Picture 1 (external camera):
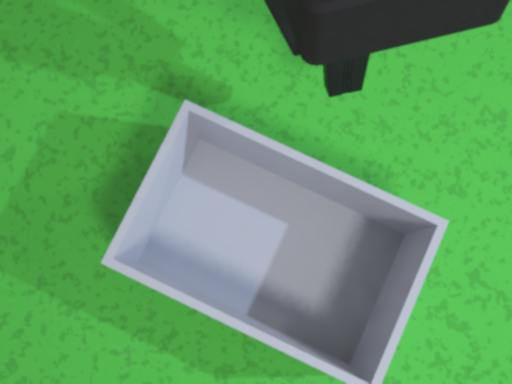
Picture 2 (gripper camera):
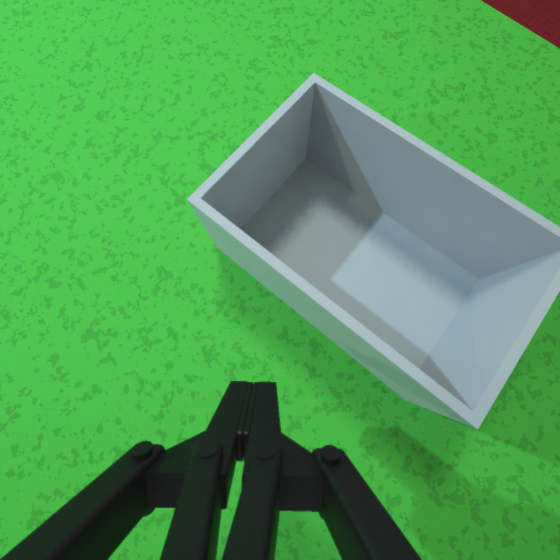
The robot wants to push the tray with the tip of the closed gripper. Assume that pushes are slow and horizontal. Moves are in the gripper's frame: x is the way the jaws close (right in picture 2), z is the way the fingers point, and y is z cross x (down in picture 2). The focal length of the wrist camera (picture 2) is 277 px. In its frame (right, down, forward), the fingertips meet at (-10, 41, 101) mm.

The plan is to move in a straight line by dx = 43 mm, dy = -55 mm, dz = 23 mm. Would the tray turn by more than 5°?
No.

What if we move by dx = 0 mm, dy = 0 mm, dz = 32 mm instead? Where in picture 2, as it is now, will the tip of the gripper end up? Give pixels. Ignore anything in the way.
(260, 355)
